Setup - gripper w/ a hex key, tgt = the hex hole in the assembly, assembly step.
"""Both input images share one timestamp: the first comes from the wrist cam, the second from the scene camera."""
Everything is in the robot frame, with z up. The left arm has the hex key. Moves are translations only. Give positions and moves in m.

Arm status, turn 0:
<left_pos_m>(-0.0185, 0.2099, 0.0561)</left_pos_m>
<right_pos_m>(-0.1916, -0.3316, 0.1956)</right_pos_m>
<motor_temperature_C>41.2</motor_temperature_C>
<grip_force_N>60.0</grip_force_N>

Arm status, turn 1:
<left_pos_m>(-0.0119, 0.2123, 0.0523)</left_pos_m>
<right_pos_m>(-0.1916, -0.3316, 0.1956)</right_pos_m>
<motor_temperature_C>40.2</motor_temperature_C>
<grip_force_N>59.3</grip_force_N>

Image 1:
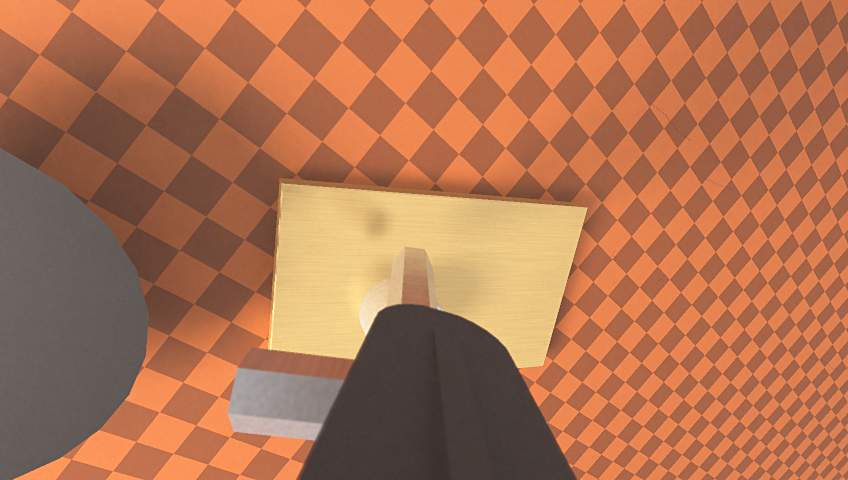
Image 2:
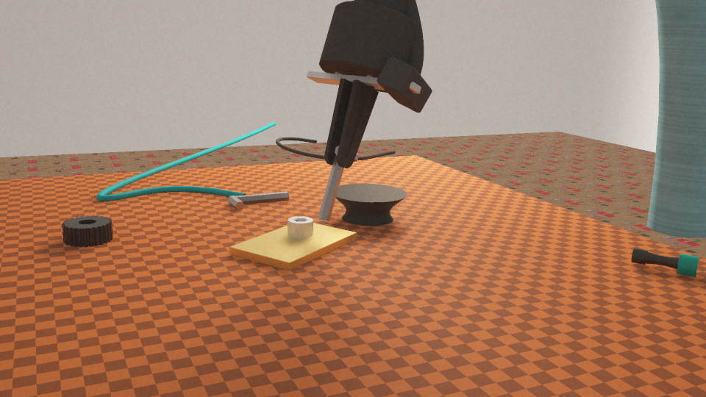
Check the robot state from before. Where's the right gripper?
(-0.1916, -0.3316, 0.1956)
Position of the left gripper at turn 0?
(-0.0185, 0.2099, 0.0561)
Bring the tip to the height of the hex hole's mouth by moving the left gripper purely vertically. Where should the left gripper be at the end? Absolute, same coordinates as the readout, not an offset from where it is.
(-0.0119, 0.2123, 0.0499)
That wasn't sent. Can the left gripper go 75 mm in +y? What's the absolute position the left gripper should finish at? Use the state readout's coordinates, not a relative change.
(-0.0119, 0.2873, 0.0523)
